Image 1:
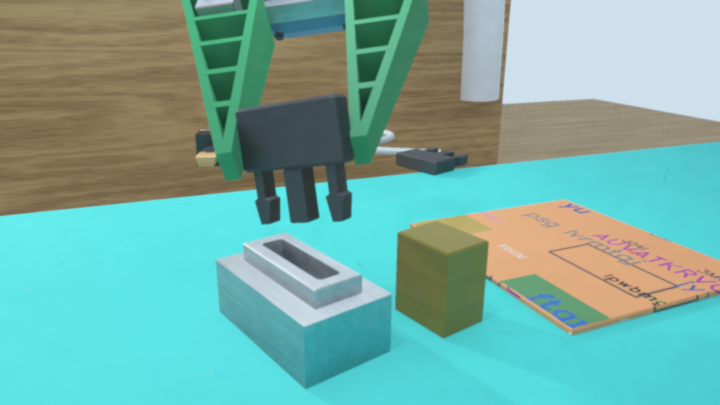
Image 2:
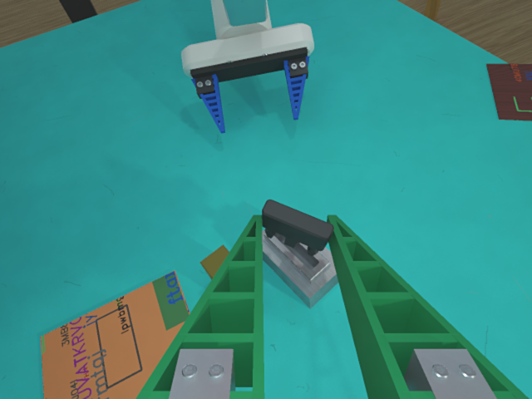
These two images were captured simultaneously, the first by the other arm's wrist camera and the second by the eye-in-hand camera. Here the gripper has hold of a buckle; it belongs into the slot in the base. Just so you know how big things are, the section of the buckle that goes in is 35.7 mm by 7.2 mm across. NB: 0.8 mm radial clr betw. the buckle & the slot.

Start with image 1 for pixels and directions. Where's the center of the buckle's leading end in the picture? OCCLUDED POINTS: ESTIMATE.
(305,221)

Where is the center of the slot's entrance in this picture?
(298,257)

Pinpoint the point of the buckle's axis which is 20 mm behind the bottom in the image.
(297,161)

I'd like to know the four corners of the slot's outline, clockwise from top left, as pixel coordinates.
(260,243), (281,238), (341,273), (319,280)

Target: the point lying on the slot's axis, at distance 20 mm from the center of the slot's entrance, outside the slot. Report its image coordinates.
(297,201)

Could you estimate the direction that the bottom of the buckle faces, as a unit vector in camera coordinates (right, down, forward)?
[0.12, 0.98, 0.13]

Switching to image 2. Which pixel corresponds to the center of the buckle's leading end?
(291,241)

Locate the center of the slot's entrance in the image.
(295,247)

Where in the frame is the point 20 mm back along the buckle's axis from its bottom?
(294,231)

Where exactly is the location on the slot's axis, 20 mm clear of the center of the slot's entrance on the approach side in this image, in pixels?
(293,233)

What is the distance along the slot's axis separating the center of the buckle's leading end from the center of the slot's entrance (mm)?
13

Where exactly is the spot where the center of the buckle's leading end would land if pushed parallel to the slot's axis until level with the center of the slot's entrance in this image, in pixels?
(292,250)

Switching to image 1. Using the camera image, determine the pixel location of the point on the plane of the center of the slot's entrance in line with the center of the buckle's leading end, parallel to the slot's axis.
(306,255)

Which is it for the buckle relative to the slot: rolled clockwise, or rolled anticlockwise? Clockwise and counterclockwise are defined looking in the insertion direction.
Anticlockwise

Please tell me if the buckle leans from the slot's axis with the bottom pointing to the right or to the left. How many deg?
6° right

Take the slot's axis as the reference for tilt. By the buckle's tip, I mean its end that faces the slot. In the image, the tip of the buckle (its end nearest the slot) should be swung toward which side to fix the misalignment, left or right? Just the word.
left

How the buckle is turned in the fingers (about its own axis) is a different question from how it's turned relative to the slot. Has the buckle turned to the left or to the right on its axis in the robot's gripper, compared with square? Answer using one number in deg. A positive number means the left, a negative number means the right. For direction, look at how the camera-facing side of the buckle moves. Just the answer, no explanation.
24

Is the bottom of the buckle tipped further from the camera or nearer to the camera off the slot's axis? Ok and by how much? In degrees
11° nearer

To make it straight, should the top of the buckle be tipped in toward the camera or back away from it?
It should be tipped 11 degrees in toward the camera.

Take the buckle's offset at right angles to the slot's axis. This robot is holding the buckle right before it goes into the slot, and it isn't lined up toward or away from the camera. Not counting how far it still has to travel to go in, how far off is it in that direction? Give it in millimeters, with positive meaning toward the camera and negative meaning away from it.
-2 mm

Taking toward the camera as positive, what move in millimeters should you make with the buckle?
2 mm
